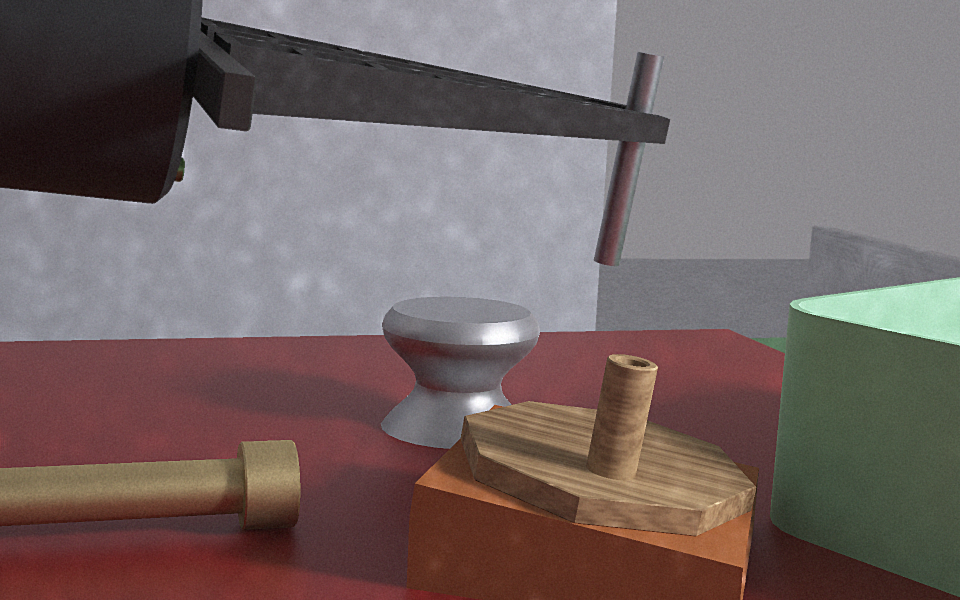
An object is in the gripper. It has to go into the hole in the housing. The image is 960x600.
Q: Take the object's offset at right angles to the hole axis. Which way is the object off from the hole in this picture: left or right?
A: left

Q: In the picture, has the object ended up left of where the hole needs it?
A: Yes

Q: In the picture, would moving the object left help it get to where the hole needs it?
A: No

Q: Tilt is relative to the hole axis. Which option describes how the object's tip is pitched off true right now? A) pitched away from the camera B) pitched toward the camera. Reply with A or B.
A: A

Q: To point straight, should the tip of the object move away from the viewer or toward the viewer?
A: toward

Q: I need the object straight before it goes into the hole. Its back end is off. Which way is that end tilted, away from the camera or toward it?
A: Toward the camera.

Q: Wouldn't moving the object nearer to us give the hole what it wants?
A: No

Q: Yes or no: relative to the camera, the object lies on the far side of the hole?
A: No
